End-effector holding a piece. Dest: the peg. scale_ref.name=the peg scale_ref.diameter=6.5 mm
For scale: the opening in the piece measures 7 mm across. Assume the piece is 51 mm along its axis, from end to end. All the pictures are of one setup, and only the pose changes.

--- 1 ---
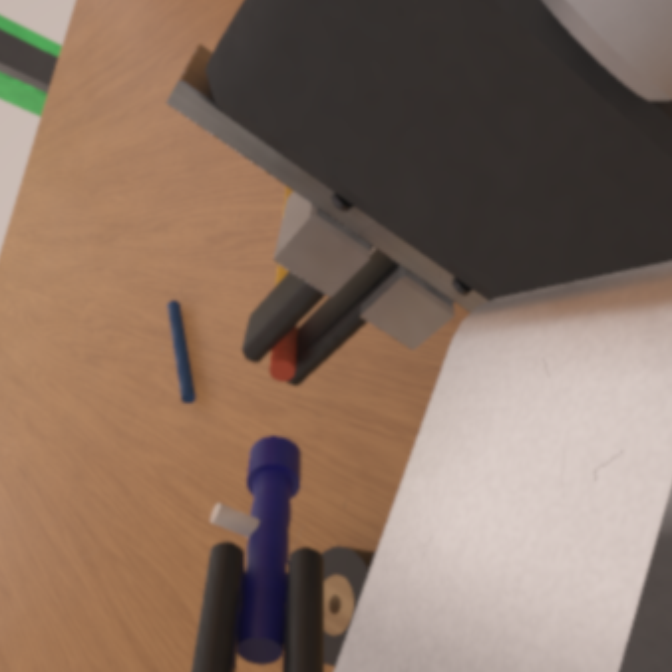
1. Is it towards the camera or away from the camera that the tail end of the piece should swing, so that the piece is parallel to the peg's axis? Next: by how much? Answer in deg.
1° away
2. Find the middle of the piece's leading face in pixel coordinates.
(275, 454)

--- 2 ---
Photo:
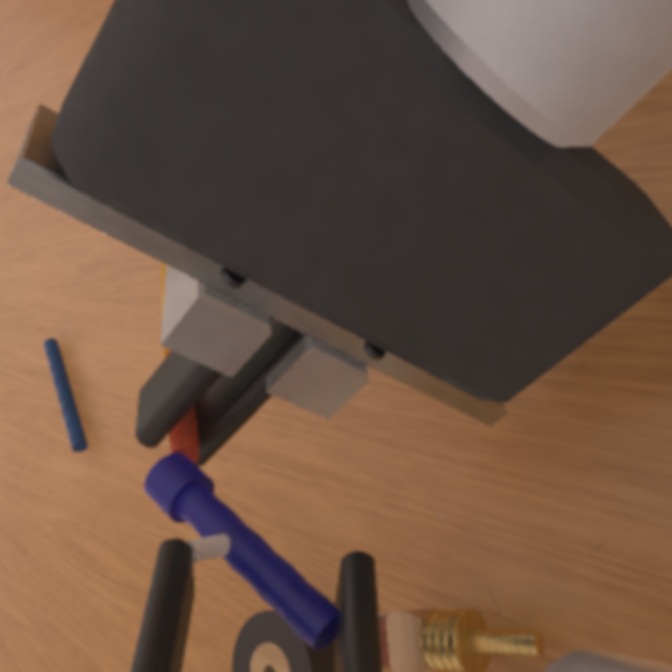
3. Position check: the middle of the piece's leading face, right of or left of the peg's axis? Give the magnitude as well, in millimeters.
4 mm left
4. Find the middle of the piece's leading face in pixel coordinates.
(166, 474)

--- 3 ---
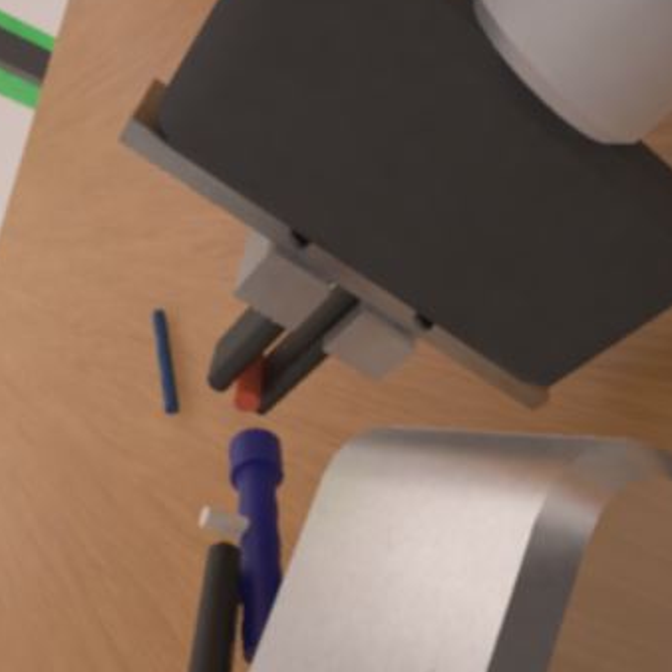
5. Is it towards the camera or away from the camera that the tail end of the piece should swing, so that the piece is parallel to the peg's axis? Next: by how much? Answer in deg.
3° towards
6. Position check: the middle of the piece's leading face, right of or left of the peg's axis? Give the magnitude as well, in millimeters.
3 mm right
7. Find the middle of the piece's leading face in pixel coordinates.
(255, 445)

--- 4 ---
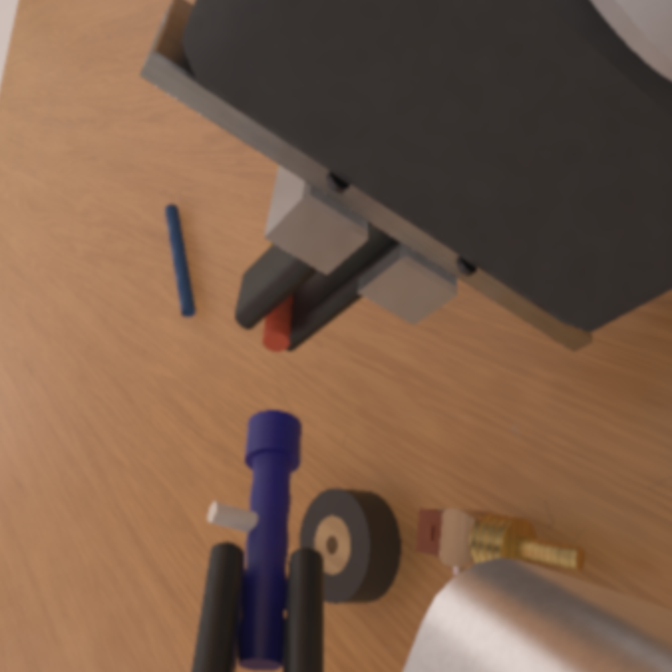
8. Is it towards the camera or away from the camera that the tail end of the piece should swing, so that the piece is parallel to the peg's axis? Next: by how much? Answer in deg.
7° towards
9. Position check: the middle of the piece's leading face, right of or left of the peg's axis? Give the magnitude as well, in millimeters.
1 mm right
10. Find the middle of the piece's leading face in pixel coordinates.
(274, 423)

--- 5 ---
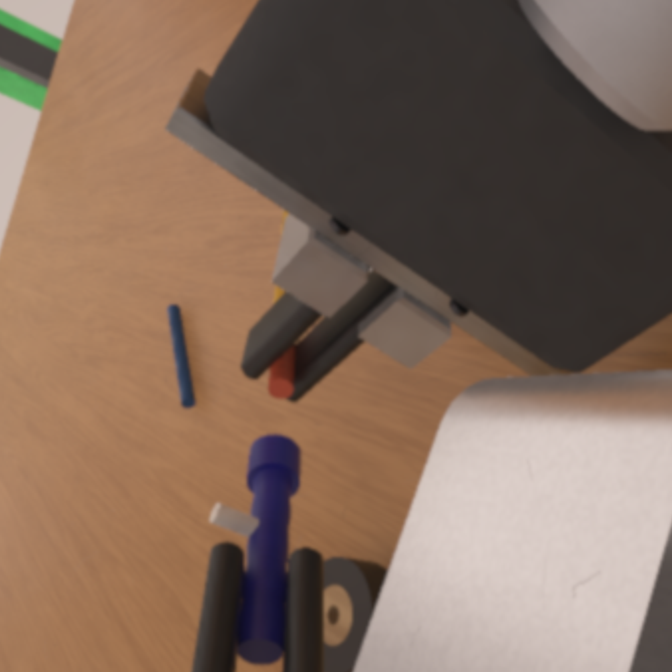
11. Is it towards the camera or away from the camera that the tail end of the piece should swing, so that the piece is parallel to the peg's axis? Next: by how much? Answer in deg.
0°
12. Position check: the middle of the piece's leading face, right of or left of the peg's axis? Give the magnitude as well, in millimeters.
0 mm
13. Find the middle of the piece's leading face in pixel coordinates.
(275, 452)

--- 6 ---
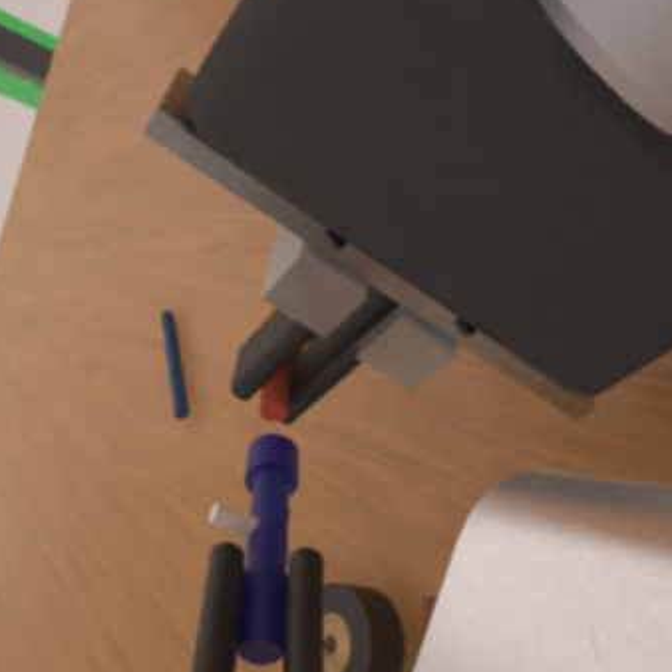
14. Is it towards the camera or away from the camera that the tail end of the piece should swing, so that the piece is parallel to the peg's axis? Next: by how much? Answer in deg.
0°
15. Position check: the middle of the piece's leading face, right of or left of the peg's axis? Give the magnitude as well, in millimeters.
1 mm right
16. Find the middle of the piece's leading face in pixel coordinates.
(273, 452)
